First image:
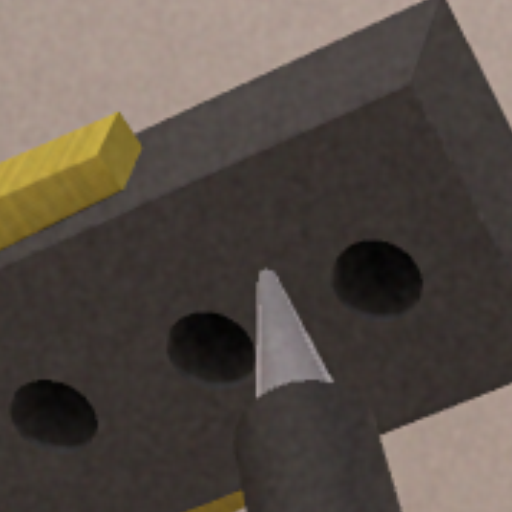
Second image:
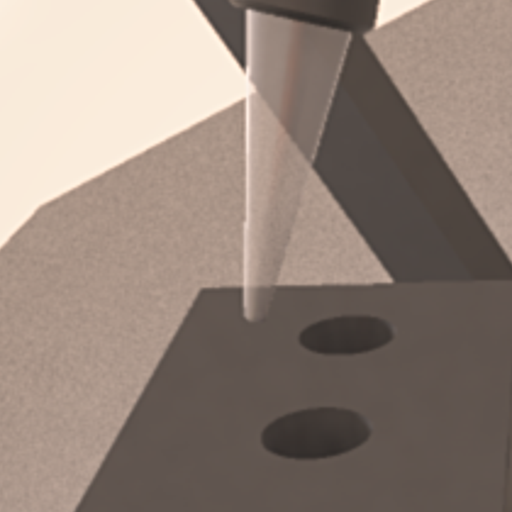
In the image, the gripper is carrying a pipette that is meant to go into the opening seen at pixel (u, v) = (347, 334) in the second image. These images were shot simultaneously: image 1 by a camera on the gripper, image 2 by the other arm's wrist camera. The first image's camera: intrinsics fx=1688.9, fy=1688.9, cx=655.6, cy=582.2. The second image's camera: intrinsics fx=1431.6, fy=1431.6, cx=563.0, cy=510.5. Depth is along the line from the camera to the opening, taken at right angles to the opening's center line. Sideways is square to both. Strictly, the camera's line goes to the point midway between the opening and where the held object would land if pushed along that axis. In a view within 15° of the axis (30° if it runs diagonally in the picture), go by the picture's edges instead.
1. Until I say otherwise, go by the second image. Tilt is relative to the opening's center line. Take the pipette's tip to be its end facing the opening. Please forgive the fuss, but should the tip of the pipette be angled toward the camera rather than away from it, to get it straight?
No
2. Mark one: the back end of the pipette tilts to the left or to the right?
right
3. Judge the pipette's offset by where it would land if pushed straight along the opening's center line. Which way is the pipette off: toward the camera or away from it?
Toward the camera, 8 mm.
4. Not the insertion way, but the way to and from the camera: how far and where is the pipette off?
8 mm too close to the camera
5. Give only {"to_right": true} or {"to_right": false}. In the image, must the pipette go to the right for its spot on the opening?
{"to_right": true}
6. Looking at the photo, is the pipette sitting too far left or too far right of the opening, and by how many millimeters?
Too far left, 11 mm
